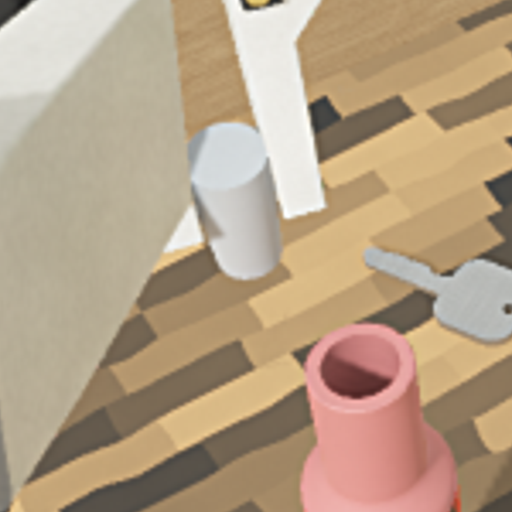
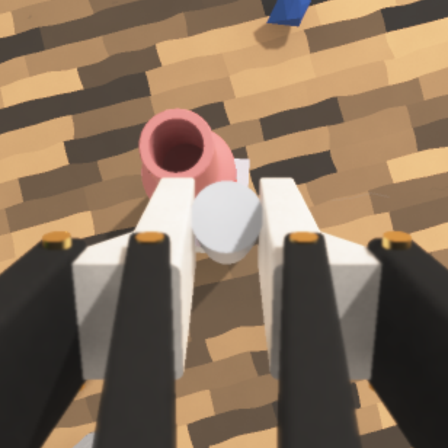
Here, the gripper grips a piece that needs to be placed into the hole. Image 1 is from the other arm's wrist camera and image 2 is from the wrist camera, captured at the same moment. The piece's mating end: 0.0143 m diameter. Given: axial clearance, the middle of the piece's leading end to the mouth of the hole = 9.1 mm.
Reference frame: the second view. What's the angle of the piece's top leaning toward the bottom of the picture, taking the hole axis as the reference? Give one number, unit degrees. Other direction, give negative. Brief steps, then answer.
Leading end at (226, 239)
20 mm back along its center line: (226, 225)
If it were straight, that would be at (224, 232)
The difference has a component of 7.1 px toward the top of the picture
At about 4.49 px/mm, that's 7.1 / 4.49 = 1.6 mm
Its top leans asin(1.6 / 20) = 5° that way, so its leading end points toward the bottom of the picture
Final answer: -5
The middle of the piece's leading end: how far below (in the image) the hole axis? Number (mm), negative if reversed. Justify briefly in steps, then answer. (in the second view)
Leading end at (226, 239), hole at (176, 145)
Gap along the axis ≈ 9.1 mm
Pushed straight in, it lands at (227, 242)
Its miss has a component of 97.2 px toward the bottom of the picture
Scale that way ≈ 3.68 px/mm
Offset = 97.2 / 3.68 = 26.4 mm
Final answer: 26.4
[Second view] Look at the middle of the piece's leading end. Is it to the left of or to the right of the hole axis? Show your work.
Leading end at (226, 239), hole at (176, 145)
Gap along the axis ≈ 9.1 mm
Pushed straight in, it lands at (227, 242)
Its miss has a component of 51.8 px to the right
Scale that way ≈ 3.72 px/mm
Offset = 51.8 / 3.72 = 13.9 mm
Final answer: Right
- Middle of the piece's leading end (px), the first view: (250, 252)
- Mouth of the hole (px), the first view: (360, 365)
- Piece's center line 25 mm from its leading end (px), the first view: (228, 172)
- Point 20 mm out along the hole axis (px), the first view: (349, 299)
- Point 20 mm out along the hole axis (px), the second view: (167, 126)
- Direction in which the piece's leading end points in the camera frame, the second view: [0.00, 0.18, 0.98]
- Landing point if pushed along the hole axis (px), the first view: (256, 282)
